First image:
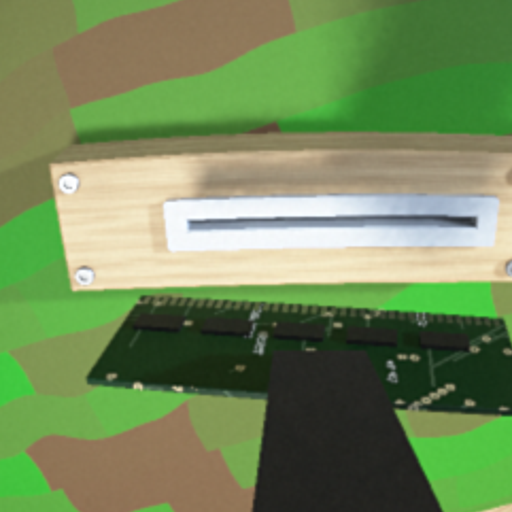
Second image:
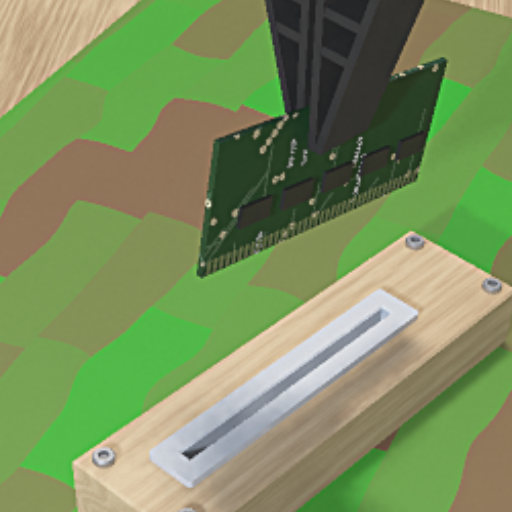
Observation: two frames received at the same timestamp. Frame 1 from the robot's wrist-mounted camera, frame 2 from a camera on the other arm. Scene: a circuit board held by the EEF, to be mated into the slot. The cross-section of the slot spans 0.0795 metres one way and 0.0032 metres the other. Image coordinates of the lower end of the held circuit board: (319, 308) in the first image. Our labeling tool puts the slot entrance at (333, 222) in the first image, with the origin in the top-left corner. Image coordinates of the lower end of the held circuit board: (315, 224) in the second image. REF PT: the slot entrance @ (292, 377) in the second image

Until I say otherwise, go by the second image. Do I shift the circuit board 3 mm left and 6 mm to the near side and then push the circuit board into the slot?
Not yet. Tilt the circuit board's tail end 6° left and 5° to the near side, pivoting on its leading end. Then make that move, and slide it straight in.
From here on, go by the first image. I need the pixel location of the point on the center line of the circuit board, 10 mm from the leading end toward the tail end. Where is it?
(315, 331)
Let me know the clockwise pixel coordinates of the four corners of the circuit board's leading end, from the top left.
(149, 295), (495, 317), (494, 323), (149, 301)
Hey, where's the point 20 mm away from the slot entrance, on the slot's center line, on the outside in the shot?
(339, 253)
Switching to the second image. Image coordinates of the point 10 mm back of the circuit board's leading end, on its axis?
(322, 187)
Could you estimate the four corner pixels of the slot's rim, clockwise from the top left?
(181, 451), (381, 307), (390, 312), (191, 457)
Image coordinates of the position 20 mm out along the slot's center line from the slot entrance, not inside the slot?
(297, 318)
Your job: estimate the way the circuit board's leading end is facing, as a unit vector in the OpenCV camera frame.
[-0.18, 0.69, 0.70]
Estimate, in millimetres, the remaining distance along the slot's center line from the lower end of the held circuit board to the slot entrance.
44 mm
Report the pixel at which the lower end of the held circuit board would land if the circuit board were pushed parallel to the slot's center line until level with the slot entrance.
(303, 364)
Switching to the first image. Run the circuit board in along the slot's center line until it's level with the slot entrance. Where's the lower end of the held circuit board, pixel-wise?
(311, 227)
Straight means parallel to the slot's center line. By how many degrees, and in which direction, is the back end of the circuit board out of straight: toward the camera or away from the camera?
3°, toward the camera
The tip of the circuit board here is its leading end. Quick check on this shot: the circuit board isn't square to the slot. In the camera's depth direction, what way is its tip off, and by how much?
Away from the camera, 3°
